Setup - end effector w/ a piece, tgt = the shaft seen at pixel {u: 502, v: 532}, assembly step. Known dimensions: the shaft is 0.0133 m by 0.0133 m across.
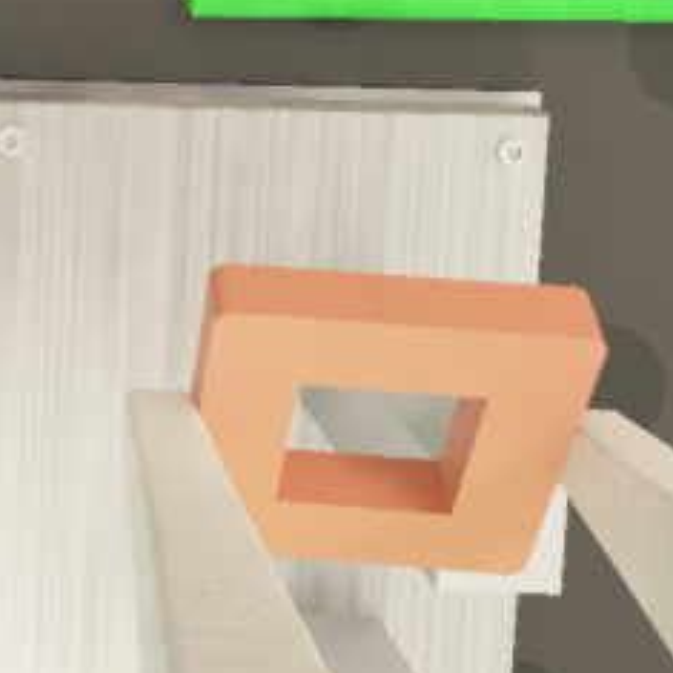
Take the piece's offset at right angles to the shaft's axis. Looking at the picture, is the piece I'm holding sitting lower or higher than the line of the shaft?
higher
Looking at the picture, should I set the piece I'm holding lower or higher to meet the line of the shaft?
lower
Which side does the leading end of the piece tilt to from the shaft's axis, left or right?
right
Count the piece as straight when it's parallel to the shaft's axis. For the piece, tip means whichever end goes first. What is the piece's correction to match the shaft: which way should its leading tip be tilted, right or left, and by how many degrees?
Left, 6 degrees
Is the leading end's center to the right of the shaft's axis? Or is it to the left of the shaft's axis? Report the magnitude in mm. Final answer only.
left, 20.9 mm
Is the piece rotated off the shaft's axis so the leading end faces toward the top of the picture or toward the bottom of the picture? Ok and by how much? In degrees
up, 29°
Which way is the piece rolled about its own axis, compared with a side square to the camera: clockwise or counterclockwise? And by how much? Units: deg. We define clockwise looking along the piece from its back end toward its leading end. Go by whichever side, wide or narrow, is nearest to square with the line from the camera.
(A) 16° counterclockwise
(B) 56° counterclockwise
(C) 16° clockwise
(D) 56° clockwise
C
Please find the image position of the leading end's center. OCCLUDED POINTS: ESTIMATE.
[367, 397]
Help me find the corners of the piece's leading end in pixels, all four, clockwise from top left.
[210, 259], [592, 285], [508, 521], [173, 494]
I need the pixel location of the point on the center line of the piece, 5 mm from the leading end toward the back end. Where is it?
[375, 440]
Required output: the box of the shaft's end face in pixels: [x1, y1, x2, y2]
[436, 471, 568, 593]
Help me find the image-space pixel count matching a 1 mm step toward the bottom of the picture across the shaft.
9.0
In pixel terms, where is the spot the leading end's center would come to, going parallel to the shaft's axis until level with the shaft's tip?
[312, 332]
